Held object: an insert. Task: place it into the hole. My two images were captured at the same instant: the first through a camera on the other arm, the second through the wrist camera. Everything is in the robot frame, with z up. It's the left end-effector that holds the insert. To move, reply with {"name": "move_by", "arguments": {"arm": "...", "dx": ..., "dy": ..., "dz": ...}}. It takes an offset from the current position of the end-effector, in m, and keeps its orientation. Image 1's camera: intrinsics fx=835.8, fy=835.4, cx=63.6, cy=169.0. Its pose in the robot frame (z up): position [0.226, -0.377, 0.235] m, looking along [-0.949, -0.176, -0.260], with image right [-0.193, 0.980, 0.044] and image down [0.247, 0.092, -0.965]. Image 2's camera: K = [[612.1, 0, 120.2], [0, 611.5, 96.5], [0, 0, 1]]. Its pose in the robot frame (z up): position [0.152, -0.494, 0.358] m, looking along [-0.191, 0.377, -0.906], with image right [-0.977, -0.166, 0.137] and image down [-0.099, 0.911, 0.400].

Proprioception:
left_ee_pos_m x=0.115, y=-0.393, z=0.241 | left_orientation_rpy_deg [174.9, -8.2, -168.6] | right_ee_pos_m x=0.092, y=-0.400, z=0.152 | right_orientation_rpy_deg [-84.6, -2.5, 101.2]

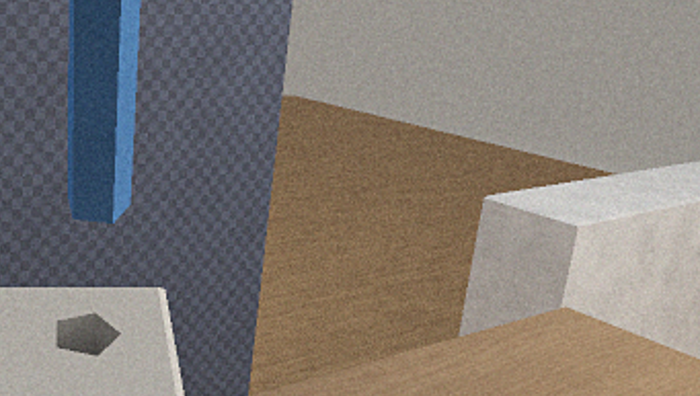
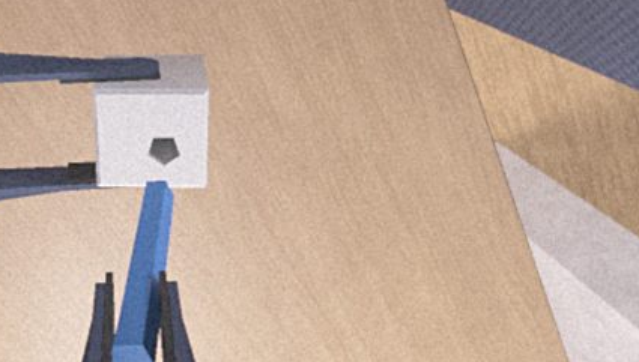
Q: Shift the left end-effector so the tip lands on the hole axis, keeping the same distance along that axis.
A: {"name": "move_by", "arguments": {"arm": "left", "dx": -0.001, "dy": -0.002, "dz": 0.000}}
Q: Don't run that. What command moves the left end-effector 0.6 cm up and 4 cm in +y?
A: {"name": "move_by", "arguments": {"arm": "left", "dx": 0.000, "dy": 0.040, "dz": 0.006}}
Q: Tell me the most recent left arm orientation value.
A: [174.9, -8.2, -168.6]
